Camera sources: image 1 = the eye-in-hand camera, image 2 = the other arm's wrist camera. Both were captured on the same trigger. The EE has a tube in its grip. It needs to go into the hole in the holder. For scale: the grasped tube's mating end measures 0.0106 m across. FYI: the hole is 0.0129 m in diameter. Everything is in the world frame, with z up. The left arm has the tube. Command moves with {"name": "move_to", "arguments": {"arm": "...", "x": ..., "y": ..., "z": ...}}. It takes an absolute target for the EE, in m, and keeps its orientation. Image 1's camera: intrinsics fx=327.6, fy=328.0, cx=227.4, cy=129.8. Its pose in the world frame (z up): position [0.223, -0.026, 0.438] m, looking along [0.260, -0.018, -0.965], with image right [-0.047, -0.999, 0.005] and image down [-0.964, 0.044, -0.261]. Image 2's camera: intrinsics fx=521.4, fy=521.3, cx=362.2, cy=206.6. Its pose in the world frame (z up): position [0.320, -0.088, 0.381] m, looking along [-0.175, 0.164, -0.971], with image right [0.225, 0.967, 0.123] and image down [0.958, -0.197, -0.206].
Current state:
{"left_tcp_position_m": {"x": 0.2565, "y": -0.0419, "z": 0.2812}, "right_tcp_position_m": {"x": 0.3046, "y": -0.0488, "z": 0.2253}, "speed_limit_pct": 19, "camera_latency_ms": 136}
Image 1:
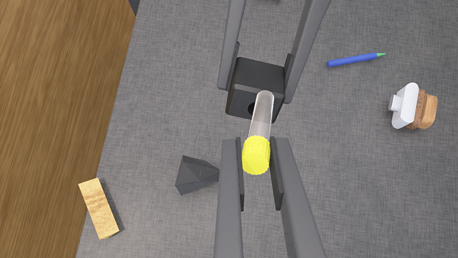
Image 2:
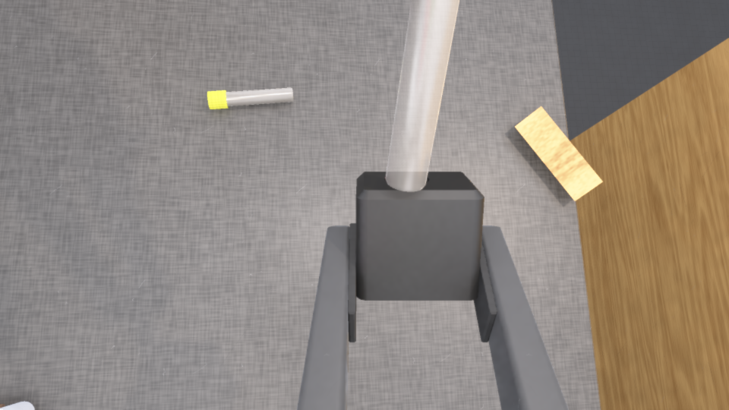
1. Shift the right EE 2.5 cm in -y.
{"name": "move_to", "arguments": {"arm": "right", "x": 0.3046, "y": -0.0738, "z": 0.2253}}
